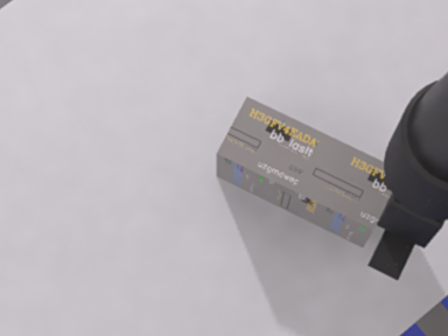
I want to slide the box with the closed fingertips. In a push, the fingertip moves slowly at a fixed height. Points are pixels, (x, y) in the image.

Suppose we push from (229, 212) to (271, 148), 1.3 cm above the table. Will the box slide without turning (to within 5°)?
No

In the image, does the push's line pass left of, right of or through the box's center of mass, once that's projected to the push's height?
Left of it

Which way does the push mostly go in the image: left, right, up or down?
up
